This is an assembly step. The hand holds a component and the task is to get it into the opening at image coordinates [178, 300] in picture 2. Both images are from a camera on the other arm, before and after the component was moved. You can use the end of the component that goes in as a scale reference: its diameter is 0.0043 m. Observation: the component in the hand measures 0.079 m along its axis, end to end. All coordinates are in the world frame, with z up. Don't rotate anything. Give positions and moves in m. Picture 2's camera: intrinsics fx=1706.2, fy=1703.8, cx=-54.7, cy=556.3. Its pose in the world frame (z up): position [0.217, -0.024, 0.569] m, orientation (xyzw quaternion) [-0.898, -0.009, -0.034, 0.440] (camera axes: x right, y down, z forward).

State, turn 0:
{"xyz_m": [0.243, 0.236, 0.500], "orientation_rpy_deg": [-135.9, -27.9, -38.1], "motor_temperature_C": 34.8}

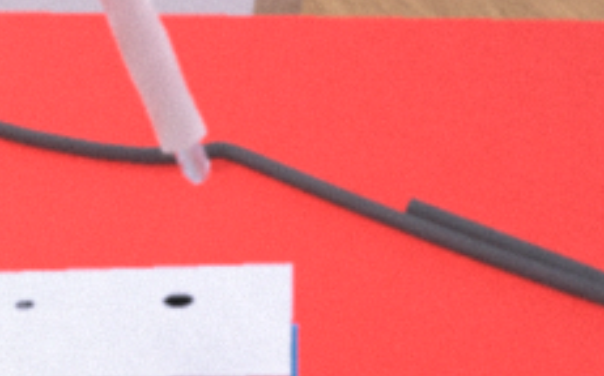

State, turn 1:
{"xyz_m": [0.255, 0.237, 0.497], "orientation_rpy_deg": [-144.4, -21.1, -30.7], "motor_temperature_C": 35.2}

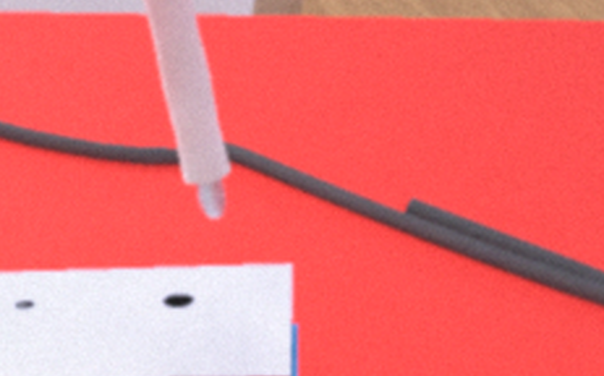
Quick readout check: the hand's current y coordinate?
0.237 m
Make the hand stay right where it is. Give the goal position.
[0.255, 0.237, 0.497]
